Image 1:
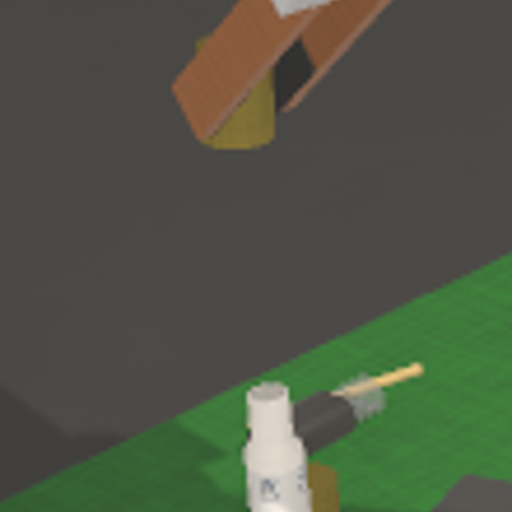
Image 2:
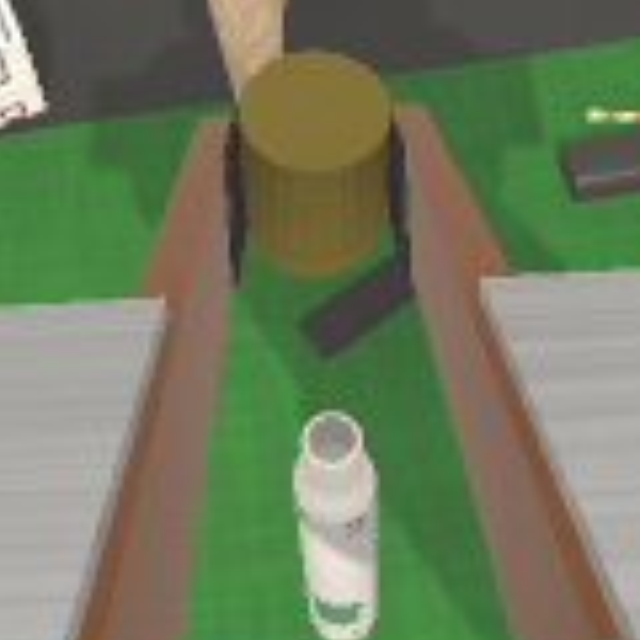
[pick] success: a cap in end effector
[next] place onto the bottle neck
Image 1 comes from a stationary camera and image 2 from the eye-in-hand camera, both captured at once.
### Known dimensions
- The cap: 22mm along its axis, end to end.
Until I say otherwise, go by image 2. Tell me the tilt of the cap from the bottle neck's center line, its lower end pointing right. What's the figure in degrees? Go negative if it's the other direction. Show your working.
Lower end at x=313, y=217
20 mm back along its center line: x=314, y=122
If it were straight, that would be at x=306, y=118
The difference has a component of 7.9 px right
At about 8.77 px/mm, that's 7.9 / 8.77 = 0.9 mm
Its rear end leans asin(0.9 / 20) = 3° that way, so its lower end points left
=> -3

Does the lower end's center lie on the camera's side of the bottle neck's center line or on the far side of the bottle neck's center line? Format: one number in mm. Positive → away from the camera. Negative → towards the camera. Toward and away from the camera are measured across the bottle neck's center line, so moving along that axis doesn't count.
-0.2
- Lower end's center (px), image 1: x=237, y=136
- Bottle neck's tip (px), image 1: x=267, y=392
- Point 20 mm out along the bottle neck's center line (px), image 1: x=259, y=317
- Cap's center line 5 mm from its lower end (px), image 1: x=236, y=115
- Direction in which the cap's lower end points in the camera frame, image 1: [0.06, 0.92, 0.38]
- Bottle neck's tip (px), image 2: x=331, y=439
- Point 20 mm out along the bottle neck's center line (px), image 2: x=328, y=384
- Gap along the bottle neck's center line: 66.3 mm
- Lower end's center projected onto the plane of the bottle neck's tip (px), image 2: x=329, y=440
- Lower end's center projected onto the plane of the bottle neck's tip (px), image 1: x=266, y=393
